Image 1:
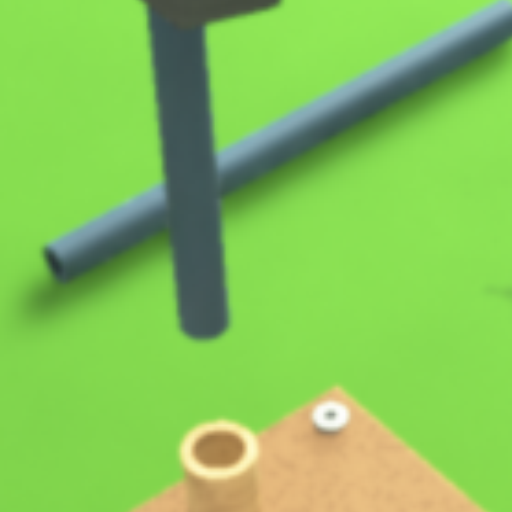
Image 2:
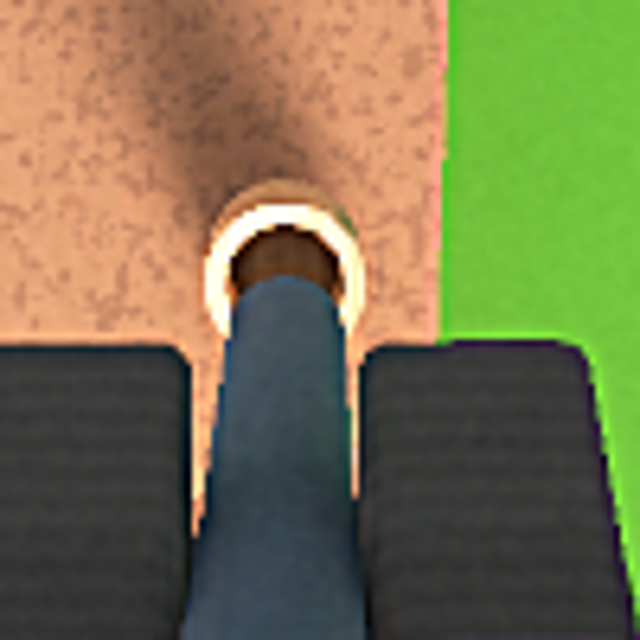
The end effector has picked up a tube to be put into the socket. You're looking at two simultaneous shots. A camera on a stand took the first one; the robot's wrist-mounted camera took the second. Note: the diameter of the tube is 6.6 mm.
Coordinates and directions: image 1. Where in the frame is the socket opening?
[219, 449]

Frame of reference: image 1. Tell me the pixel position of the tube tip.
[204, 322]

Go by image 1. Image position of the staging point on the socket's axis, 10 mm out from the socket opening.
[213, 397]

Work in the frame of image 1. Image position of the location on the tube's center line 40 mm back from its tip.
[181, 80]

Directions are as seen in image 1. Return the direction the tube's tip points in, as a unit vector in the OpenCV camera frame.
[-0.02, 0.65, 0.76]

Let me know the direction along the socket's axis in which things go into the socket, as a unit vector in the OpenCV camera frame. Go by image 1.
[-0.01, 0.65, 0.76]

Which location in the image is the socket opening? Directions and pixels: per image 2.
[285, 283]

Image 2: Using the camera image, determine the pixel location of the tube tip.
[286, 334]

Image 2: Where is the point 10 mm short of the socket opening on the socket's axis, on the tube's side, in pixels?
[285, 305]

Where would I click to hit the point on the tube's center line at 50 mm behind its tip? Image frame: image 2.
[279, 505]

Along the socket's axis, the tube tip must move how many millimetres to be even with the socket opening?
24.0 mm

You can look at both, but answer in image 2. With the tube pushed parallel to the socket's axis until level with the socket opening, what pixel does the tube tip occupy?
[284, 278]

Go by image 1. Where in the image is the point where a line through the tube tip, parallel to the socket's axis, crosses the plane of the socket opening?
[217, 450]

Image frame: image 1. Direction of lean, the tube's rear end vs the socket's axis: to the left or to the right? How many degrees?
Right, 0.3°

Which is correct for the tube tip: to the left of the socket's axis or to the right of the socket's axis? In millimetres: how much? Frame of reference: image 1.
Left, 0.2 mm
